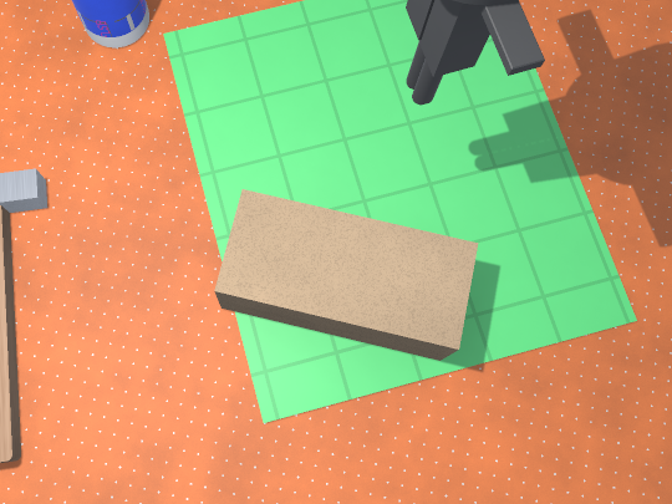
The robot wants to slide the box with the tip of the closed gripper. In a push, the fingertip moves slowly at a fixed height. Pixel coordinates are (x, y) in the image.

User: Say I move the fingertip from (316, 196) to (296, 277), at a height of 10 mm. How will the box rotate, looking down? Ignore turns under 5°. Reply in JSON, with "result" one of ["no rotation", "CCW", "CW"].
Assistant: {"result": "CCW"}
